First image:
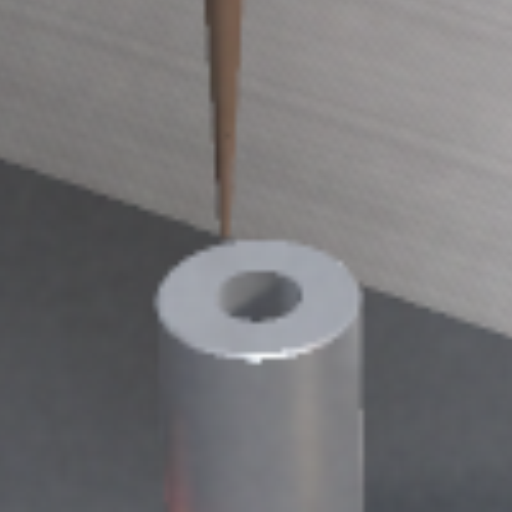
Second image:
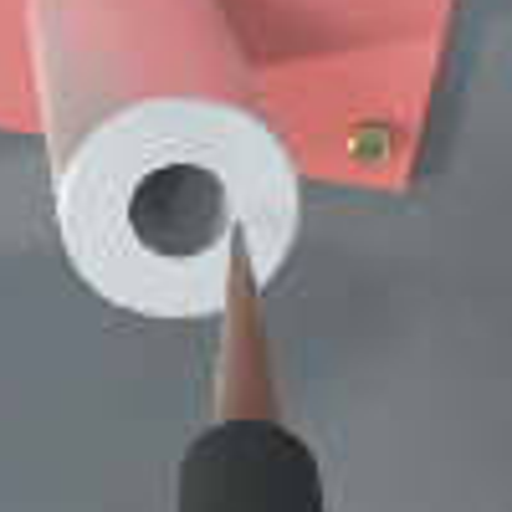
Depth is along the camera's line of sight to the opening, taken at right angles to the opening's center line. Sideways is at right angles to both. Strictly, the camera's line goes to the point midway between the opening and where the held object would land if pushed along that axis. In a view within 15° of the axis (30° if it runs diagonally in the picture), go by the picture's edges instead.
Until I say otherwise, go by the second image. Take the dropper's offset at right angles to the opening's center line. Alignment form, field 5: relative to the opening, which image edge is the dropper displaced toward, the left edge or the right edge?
Right edge
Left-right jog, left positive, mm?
4 mm
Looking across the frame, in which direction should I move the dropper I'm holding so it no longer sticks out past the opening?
To the left.
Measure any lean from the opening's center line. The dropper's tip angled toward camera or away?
away
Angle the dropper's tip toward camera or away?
toward
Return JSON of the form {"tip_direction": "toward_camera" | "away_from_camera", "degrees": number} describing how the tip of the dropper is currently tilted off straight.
{"tip_direction": "away_from_camera", "degrees": 6}
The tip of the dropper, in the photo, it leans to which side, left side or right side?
right
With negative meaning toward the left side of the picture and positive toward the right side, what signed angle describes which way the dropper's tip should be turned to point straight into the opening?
-6°
